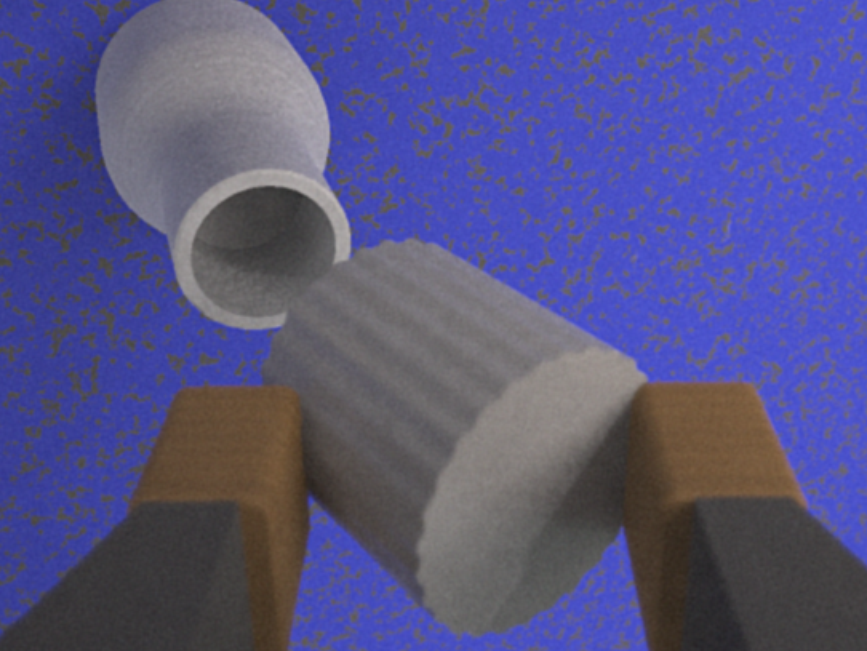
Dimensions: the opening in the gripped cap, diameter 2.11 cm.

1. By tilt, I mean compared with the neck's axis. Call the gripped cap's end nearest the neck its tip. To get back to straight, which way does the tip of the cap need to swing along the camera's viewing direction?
Away from the camera

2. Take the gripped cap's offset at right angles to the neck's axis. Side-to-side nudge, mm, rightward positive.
-5.8 mm

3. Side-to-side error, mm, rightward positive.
5.8 mm

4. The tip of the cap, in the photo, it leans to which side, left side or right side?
left

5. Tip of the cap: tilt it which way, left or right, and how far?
18.4° to the right

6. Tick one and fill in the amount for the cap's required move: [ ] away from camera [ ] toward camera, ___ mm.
Toward camera, 4.4 mm

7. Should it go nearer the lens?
Yes
